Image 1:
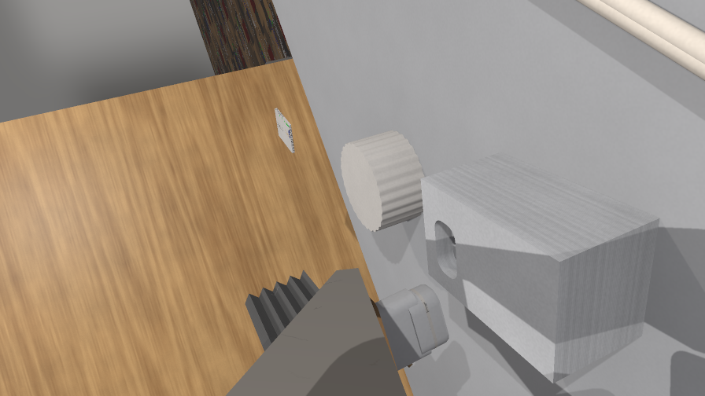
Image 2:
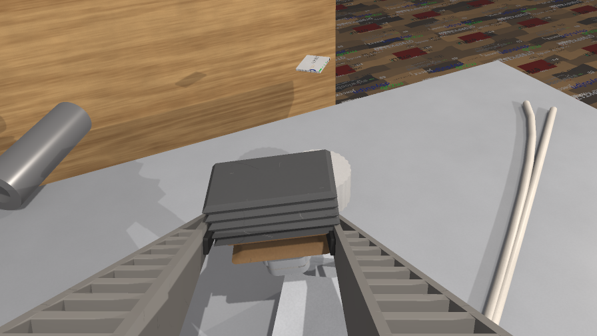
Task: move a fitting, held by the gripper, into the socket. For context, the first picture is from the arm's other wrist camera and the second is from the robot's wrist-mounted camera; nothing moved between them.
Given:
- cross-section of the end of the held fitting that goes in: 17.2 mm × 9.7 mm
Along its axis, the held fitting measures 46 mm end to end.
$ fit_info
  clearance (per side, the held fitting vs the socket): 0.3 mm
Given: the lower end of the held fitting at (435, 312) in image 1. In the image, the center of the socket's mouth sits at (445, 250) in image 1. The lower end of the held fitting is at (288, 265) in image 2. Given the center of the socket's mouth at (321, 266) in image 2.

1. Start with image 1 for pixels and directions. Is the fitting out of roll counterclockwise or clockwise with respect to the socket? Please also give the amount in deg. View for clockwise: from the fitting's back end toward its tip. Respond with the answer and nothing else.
counterclockwise, 10°
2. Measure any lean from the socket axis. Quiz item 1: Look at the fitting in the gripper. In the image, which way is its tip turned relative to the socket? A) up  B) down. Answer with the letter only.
A
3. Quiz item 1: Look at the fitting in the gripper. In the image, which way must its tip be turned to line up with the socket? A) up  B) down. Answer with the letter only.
B
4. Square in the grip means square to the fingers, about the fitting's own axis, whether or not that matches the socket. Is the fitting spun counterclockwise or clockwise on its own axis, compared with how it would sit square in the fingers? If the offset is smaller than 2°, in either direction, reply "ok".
ok
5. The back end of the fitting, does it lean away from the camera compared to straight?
Yes
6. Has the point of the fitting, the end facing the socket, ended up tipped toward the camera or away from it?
Toward the camera
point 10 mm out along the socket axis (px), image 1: (415, 261)
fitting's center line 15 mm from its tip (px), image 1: (388, 335)
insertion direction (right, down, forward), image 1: [0.90, -0.30, 0.32]
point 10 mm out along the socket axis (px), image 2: (320, 251)
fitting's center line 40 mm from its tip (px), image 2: (272, 190)
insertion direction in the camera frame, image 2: [0.05, 0.78, 0.62]
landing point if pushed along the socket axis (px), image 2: (290, 280)
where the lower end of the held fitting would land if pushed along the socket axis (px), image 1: (465, 299)
